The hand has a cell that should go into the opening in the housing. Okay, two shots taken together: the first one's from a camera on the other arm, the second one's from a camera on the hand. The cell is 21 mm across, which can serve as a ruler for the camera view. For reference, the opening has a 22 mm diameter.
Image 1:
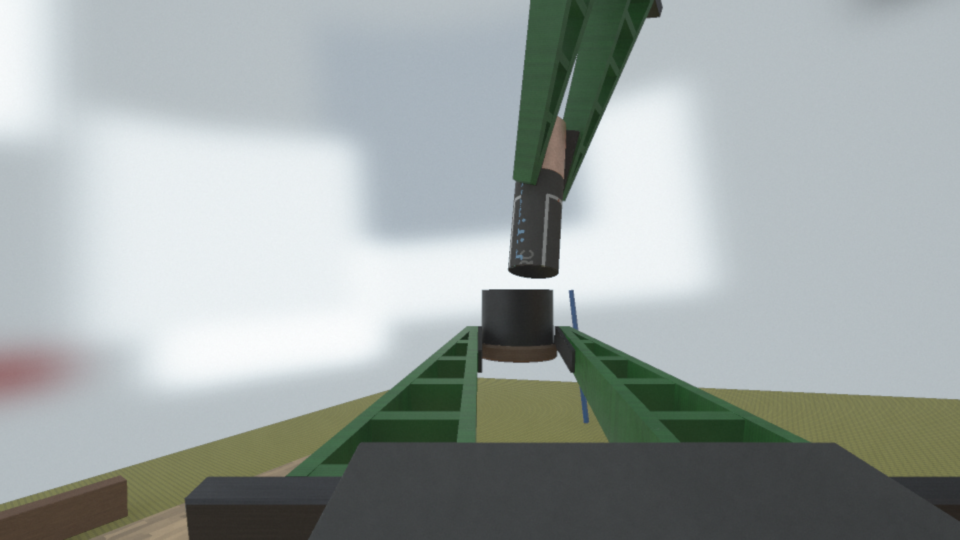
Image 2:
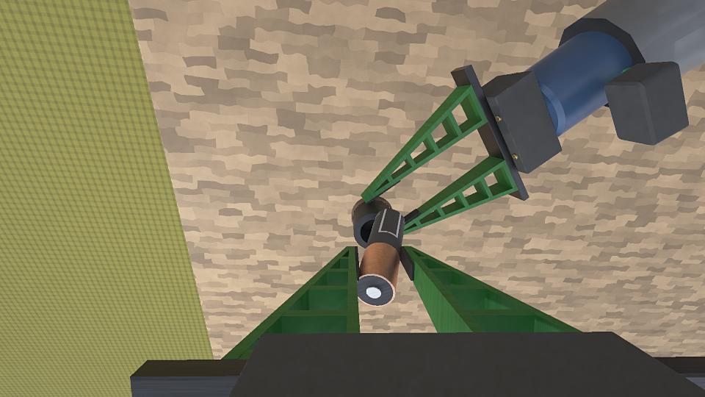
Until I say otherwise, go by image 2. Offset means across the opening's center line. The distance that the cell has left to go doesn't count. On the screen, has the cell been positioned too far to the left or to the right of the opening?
It has been positioned too far to the right.

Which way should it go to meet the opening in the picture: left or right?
Left

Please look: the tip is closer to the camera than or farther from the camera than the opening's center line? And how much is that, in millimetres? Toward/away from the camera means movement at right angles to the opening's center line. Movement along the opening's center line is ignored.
10.1 mm closer

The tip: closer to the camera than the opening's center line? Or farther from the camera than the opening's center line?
Closer

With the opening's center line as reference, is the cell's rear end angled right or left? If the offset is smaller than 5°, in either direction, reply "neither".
Left
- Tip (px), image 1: (533, 272)
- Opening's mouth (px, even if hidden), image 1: (517, 289)
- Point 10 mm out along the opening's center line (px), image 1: (516, 267)
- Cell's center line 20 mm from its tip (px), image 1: (536, 227)
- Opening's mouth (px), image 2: (374, 232)
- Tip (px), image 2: (389, 221)
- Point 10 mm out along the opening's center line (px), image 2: (375, 239)
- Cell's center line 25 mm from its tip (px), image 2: (385, 241)
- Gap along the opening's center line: 6.7 mm
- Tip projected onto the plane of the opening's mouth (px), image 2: (388, 217)
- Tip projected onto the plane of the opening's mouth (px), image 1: (533, 288)
